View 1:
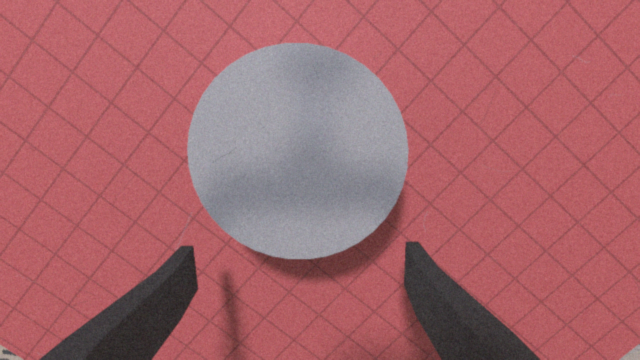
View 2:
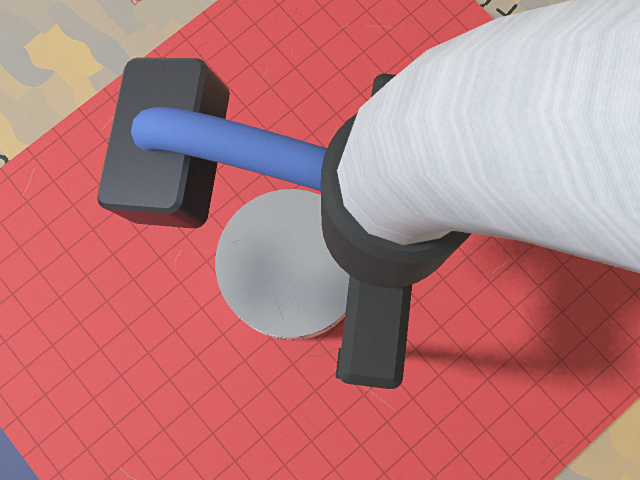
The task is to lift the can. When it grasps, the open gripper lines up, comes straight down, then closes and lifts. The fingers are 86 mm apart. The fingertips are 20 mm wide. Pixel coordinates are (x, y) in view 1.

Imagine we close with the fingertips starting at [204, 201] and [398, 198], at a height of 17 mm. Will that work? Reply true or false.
true
